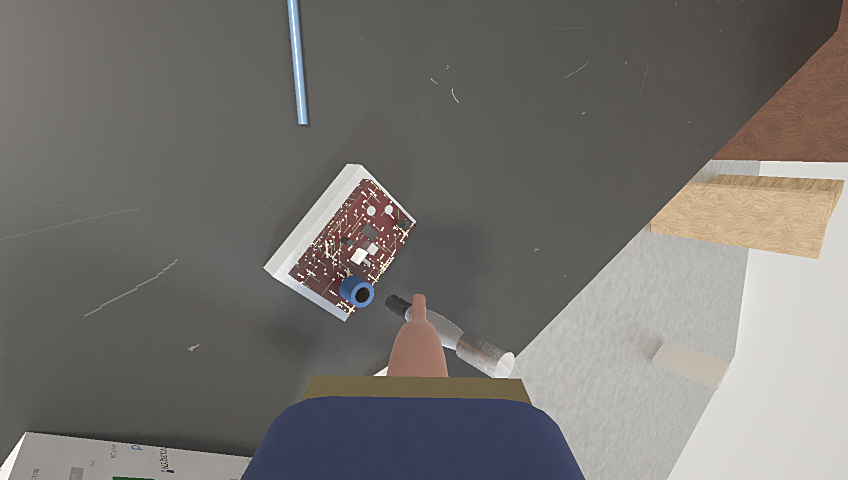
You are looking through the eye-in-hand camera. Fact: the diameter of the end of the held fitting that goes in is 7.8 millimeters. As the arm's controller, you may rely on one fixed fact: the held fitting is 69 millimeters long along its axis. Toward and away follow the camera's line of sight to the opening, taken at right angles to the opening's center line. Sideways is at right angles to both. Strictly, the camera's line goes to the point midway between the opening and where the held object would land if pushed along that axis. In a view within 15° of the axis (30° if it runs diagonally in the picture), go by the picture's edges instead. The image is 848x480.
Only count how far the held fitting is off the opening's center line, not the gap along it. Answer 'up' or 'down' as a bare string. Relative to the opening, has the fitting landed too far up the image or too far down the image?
up
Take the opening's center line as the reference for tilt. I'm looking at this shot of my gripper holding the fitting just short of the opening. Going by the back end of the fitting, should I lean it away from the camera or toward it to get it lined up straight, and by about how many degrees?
Toward the camera, 2°
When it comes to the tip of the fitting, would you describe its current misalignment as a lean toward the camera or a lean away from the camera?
Toward
